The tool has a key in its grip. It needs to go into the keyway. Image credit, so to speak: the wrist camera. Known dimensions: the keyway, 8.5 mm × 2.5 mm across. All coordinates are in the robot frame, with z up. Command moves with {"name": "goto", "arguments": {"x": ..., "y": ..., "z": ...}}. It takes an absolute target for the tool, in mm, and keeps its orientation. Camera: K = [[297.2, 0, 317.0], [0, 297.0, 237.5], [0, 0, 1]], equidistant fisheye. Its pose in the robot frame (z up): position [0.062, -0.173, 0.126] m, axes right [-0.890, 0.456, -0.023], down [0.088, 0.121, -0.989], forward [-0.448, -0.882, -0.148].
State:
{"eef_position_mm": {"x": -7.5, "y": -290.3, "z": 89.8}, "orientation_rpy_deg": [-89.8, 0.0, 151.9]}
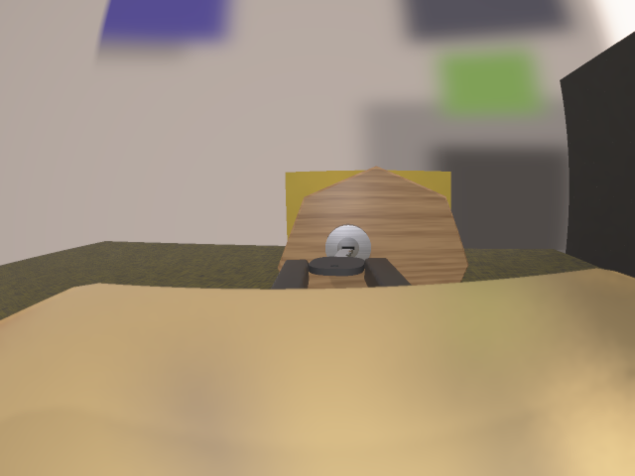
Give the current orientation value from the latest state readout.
[-89.8, 0.0, 151.9]
